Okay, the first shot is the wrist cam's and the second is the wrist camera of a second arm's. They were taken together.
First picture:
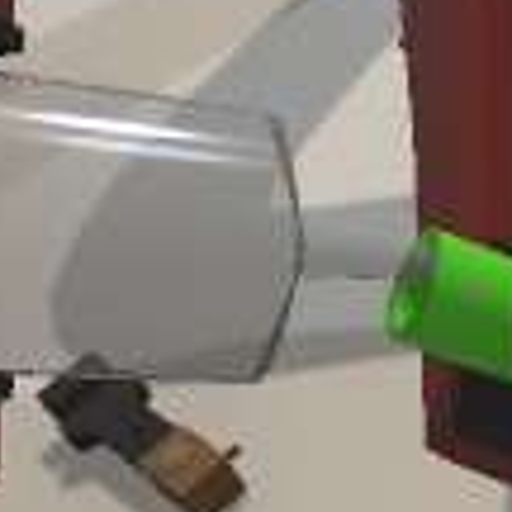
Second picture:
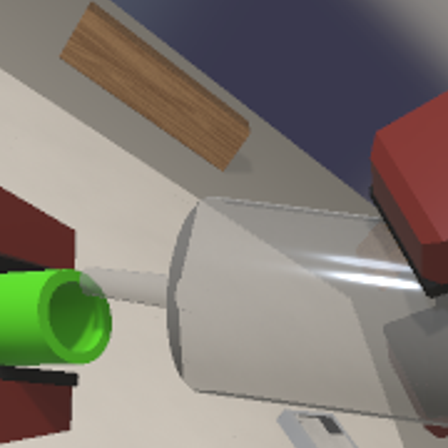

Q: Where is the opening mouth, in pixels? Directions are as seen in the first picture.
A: [412, 283]

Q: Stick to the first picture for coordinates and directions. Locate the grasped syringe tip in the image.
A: [428, 264]

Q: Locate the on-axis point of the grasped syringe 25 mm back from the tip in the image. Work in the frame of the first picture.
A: [81, 232]

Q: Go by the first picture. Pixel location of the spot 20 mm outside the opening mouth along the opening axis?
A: [163, 191]

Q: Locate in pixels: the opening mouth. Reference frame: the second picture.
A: [77, 317]

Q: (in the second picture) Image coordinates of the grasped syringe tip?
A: [87, 280]

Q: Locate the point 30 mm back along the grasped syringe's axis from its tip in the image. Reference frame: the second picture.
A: [370, 318]

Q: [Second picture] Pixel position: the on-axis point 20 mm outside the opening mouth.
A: [247, 309]

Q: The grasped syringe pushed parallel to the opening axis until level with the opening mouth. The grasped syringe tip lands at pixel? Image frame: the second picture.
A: [83, 281]

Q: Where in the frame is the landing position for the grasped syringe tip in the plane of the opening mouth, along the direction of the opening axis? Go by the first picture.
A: [434, 266]

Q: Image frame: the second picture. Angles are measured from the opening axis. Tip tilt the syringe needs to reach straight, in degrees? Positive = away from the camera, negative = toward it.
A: +11°

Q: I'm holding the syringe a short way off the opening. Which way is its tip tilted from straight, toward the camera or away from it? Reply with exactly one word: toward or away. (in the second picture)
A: toward

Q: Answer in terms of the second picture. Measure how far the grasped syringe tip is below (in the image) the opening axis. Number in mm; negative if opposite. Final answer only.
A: -4

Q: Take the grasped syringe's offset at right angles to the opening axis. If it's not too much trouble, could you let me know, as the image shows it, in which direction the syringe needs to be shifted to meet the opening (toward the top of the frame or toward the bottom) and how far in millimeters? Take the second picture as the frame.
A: Toward the bottom of the frame, 4 mm

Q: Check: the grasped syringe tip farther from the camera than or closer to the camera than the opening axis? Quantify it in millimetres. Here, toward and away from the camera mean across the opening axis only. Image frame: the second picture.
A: Farther, 2 mm

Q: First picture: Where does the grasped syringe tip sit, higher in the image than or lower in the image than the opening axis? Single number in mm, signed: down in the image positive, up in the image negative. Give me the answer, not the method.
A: -2
